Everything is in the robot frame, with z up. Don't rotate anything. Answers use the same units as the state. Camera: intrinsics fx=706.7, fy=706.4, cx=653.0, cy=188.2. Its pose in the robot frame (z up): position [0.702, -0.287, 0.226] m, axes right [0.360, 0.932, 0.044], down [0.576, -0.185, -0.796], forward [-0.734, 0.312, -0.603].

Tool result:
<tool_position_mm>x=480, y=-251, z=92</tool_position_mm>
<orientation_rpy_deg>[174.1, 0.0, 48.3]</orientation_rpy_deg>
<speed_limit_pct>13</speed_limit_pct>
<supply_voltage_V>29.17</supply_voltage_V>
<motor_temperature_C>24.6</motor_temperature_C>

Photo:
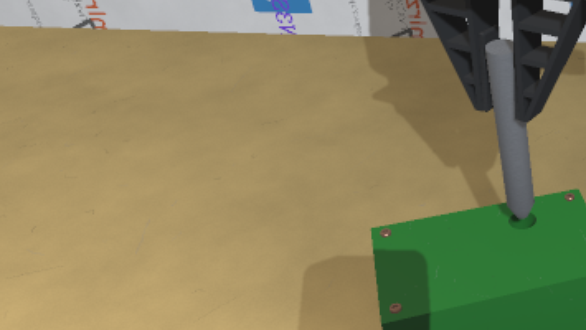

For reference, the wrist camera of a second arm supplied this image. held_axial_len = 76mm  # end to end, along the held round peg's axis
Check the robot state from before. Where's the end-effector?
x=480, y=-251, z=92

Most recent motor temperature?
24.6 C

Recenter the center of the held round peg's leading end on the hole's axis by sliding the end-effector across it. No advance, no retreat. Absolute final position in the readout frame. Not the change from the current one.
x=476, y=-250, z=92
